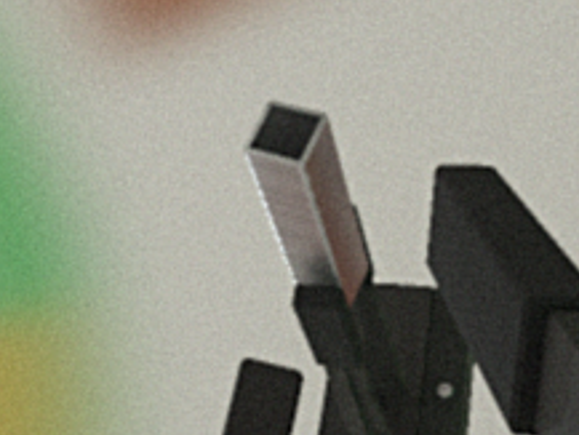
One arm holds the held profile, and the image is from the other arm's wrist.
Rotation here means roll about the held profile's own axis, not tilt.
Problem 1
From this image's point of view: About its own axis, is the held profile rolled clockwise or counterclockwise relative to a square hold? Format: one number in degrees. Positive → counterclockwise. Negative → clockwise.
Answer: -14

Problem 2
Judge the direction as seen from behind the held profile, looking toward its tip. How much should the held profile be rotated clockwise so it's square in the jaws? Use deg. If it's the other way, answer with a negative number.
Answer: 14

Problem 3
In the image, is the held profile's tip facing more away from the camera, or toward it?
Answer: toward

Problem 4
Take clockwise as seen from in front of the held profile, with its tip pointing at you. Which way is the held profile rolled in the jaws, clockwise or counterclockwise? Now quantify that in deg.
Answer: 14° clockwise

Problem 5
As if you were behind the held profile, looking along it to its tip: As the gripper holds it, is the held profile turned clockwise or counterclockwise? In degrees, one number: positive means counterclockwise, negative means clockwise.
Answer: 14
